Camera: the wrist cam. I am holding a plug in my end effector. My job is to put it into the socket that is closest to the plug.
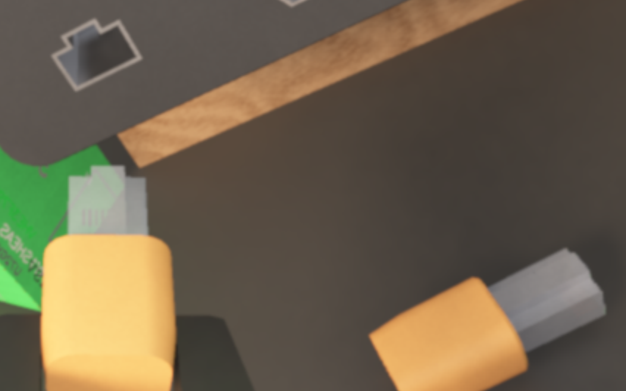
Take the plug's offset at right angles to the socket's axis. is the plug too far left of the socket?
no

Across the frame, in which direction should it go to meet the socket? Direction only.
left

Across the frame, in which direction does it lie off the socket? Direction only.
right

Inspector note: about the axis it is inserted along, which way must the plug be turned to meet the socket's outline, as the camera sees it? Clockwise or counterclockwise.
counterclockwise

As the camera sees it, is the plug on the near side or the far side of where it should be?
the far side

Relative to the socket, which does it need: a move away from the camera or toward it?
toward

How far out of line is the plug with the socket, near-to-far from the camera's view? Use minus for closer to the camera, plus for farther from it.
+3.8 mm

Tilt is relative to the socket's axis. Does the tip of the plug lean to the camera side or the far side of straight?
It leans to the camera side, by 2°.

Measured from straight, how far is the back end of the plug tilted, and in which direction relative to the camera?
2°, away from the camera
